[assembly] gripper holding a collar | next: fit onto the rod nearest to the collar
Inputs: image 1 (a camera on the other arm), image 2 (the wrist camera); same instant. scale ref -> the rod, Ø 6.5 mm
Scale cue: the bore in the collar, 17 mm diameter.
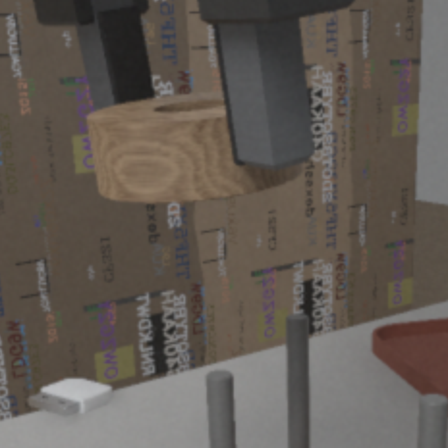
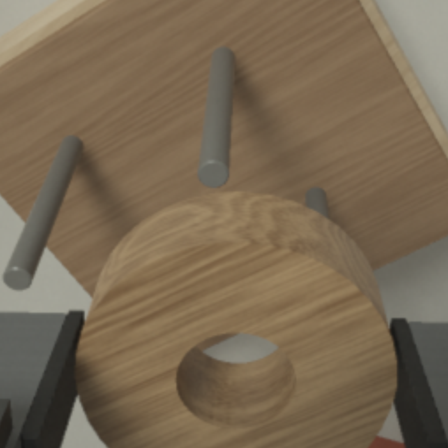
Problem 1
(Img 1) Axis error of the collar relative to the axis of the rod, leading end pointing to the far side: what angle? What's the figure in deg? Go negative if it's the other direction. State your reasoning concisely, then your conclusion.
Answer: If it were straight, the collar would be seen about 82° from end-on
It's seen about 79° from end-on
Its tail end leans 82 - 79 = 3° to the near side, so its leading end points to the far side
Answer: 3
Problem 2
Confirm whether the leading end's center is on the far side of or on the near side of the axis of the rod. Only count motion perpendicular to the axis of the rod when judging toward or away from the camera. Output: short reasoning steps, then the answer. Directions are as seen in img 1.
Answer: Img 1: leading end at [201, 179], rod at [219, 373]
Img 2: leading end at [237, 319], rod at [213, 175]
Let g be the gap along the axis, d the offset away from img 1's camera, and s the offset to the right in img 1
s ≈ -1.7 mm
In img 1 it looks 43.0 mm out along the axis: 0.95 g + 0.33 d = 43.0
In img 2 it looks 5.8 mm across the axis (right is positive): 0.89 d - 0.45 s = 5.8
Solving: g = 43.3 mm, d = 5.7 mm
Answer: Far side
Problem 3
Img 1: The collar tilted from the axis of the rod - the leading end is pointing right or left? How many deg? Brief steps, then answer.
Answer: Leading end at [201, 179]
10 mm back along its center line: [195, 132]
If it were straight, that would be at [199, 131]
The difference has a component of 3.5 px left
At about 4.64 px/mm, that's 3.5 / 4.64 = 0.8 mm
Its tail end leans asin(0.8 / 10) = 5° that way, so its leading end points right
Answer: 5 degrees right
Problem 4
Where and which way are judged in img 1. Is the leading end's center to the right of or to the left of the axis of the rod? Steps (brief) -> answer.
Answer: Leading end at [201, 179], rod at [219, 373]
Gap along the axis ≈ 43.6 mm
Pushed straight on, it lands at [211, 366]
Its miss has a component of 7.3 px left
Scale that way ≈ 4.24 px/mm
Offset = 7.3 / 4.24 = 1.7 mm
Answer: Left
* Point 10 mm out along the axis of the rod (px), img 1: [217, 332]
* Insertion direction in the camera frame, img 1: [0.02, 0.91, 0.42]
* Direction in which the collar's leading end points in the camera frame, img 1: [0.09, 0.88, 0.46]
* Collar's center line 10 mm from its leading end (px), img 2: [236, 358]
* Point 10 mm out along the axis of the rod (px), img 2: [211, 200]
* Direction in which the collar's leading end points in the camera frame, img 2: [0.01, -0.43, 0.90]
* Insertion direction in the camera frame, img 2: [0.01, -0.51, 0.86]
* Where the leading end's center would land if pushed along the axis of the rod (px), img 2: [241, 181]
